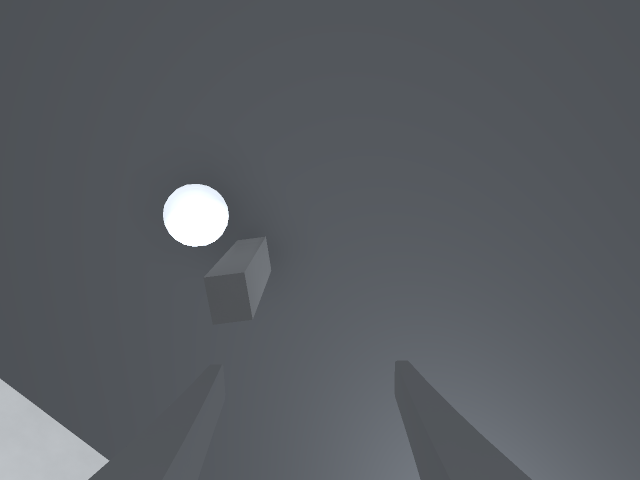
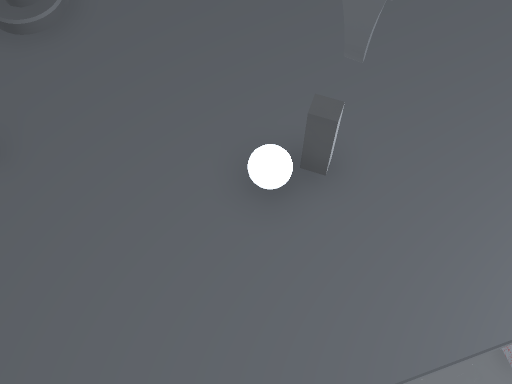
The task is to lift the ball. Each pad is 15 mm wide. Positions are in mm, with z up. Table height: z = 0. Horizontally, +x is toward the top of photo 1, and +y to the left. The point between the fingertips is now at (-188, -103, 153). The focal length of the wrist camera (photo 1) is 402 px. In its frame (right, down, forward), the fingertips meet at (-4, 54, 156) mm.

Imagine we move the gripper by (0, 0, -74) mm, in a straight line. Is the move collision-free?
No.

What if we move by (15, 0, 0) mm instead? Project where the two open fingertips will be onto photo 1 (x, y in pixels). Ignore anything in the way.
(222, 344) and (396, 341)

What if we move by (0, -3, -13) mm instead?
(238, 363) and (396, 360)

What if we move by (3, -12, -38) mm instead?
(266, 330) and (403, 328)

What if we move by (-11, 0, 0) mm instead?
(225, 405) and (393, 402)

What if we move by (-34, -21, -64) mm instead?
(290, 371) and (407, 369)

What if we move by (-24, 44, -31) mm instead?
(147, 391) and (287, 388)

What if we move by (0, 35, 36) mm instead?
(81, 447) and (302, 442)

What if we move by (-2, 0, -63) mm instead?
(250, 319) and (371, 317)
